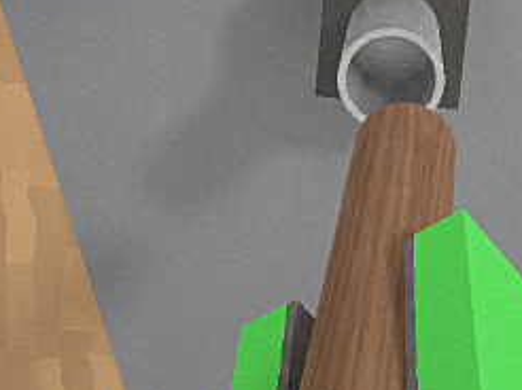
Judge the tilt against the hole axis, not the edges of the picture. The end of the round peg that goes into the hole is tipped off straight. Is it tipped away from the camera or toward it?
toward

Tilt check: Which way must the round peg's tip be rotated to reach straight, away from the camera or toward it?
The tip must be rotated 9° away from the camera.

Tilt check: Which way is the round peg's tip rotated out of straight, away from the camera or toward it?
The tip is rotated 9° toward the camera.

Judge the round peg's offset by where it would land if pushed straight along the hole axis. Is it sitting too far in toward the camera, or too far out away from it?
Too far out away from it

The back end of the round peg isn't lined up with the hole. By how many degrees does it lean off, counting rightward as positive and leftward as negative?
-4°

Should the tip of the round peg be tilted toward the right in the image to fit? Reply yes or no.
no

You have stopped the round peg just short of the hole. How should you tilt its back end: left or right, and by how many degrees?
Right, 4°

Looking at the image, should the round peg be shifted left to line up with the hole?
Yes
